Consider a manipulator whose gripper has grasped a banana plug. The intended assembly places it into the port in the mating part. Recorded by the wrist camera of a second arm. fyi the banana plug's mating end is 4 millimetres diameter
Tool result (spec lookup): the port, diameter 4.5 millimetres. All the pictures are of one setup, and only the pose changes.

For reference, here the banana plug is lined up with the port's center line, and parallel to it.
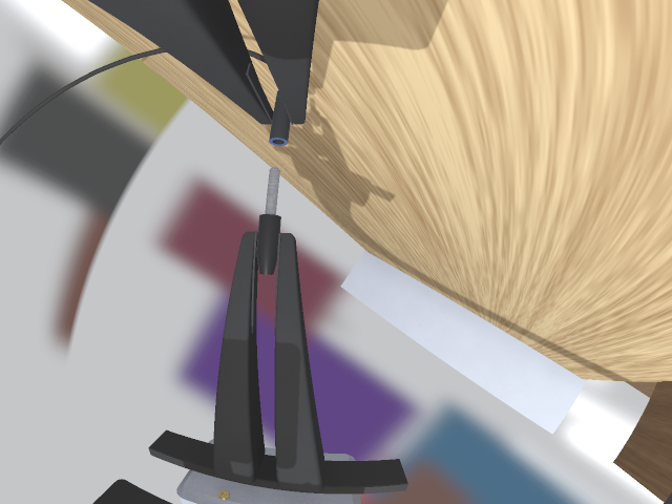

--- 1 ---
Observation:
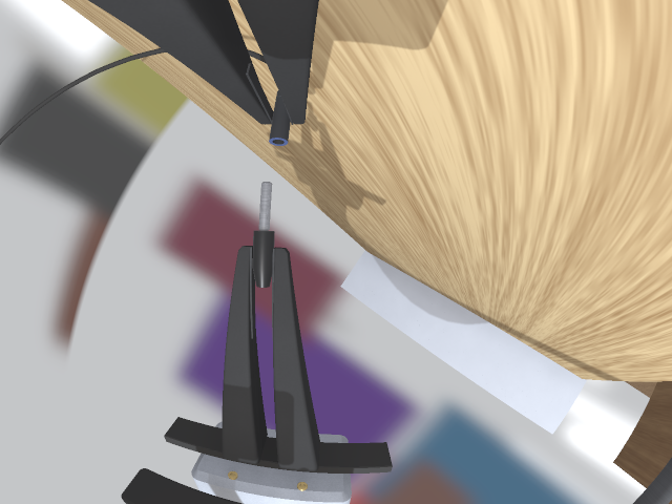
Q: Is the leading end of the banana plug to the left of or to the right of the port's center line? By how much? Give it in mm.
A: left, 2.4 mm
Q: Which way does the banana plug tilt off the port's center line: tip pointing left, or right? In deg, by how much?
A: left, 2°
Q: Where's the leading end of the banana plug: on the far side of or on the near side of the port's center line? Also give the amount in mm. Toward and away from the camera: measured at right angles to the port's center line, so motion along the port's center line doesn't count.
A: far side, 0.7 mm
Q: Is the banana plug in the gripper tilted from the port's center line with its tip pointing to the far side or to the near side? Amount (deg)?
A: near side, 8°

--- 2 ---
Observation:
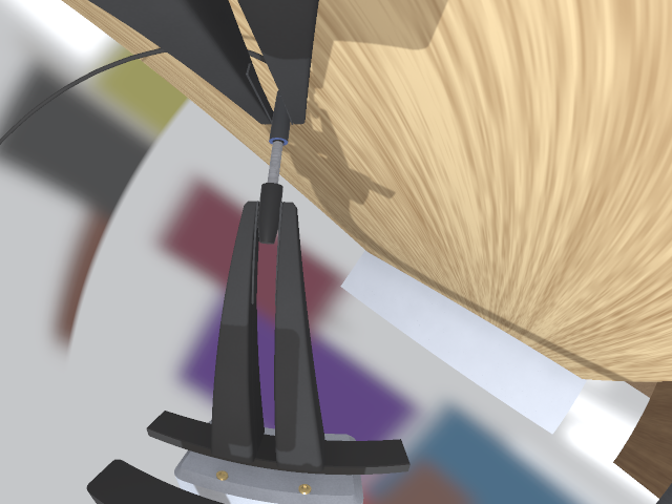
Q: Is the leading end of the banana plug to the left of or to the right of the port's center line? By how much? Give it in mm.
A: left, 0.1 mm
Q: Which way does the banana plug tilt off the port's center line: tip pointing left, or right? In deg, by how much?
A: right, 1°
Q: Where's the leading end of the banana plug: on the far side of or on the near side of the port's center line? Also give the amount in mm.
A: far side, 0.1 mm
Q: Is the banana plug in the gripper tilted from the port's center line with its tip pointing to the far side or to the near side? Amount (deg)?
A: far side, 3°

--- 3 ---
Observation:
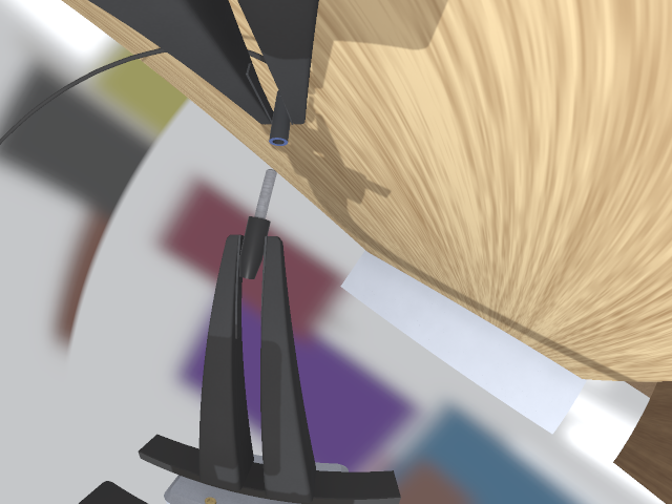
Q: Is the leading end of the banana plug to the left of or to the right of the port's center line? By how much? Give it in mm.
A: left, 1.0 mm
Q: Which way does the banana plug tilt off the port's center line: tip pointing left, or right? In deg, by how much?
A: right, 8°
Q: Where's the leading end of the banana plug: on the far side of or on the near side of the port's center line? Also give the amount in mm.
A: near side, 3.2 mm
